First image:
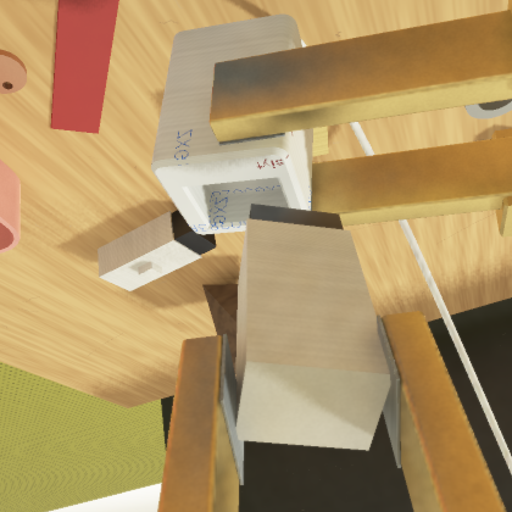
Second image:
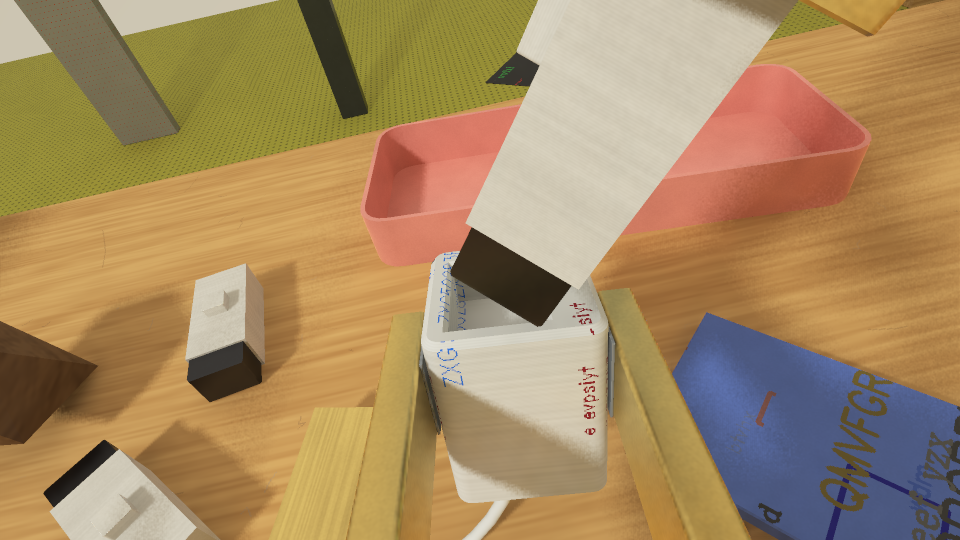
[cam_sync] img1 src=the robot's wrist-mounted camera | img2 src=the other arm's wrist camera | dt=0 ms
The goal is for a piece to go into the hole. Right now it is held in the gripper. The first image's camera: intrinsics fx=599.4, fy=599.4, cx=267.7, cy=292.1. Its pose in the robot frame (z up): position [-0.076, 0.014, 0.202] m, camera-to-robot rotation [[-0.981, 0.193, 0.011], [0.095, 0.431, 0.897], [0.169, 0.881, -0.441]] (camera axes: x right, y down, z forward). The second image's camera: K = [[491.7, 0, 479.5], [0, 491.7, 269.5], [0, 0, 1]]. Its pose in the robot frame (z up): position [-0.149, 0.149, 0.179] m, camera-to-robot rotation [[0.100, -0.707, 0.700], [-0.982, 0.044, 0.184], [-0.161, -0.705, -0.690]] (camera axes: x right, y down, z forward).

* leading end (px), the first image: (289, 235)
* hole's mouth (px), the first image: (240, 204)
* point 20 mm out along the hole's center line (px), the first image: (235, 261)
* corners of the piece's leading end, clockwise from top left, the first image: (253, 203), (336, 213), (324, 266), (245, 257)
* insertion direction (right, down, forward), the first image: [0.06, -0.90, 0.43]
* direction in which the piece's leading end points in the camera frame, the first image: [-0.03, -0.55, 0.83]
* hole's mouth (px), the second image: (494, 287)
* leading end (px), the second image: (514, 265)
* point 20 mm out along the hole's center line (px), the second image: (483, 210)
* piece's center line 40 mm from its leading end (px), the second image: (634, 66)
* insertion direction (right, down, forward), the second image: [0.13, 0.85, 0.51]
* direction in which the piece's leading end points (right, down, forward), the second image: [-0.37, 0.68, 0.64]
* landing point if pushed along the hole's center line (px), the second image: (521, 330)
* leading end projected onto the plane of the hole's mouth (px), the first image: (292, 190)

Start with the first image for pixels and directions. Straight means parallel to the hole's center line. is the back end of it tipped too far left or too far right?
right

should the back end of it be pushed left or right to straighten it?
left

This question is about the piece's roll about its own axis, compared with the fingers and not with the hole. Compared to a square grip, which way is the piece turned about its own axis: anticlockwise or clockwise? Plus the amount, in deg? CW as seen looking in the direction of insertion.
clockwise, 16°

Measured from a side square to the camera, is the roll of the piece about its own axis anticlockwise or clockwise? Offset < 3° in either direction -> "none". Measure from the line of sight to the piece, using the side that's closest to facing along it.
clockwise

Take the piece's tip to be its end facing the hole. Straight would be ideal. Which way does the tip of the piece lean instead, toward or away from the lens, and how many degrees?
Away from the lens, 31°

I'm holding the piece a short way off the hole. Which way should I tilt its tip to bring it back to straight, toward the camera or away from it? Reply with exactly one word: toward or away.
toward

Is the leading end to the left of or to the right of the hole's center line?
right

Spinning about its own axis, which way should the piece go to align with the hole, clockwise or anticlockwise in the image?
It should go anticlockwise.

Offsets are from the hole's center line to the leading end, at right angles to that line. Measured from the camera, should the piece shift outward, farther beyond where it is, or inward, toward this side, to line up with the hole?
Outward

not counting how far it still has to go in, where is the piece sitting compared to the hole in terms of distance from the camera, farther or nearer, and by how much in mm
nearer, 9.7 mm
